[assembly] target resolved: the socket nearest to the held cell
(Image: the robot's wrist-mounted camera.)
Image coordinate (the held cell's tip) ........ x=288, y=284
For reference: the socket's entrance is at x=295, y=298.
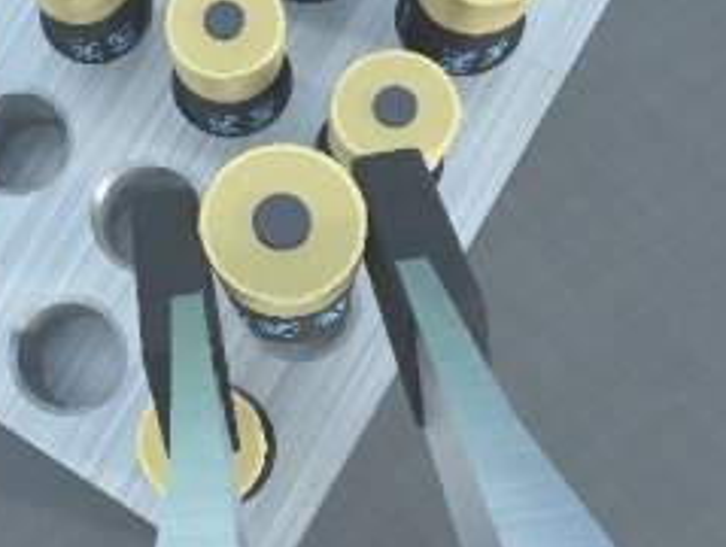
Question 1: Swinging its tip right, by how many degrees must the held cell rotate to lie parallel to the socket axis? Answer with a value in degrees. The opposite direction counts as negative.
-1
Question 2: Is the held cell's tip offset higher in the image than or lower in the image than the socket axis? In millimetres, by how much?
0 mm
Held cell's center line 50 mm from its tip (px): x=284, y=245
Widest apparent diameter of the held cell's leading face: 122 px
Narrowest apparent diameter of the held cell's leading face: 116 px
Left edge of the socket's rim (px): x=239, y=300
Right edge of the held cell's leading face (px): x=350, y=282
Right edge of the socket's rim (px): x=352, y=297
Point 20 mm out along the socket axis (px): x=296, y=286
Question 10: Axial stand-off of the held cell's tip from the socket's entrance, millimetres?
Unclear when looking along the axis: about 17 to 44 mm. A look from the side would help.
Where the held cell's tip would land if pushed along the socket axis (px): x=287, y=299
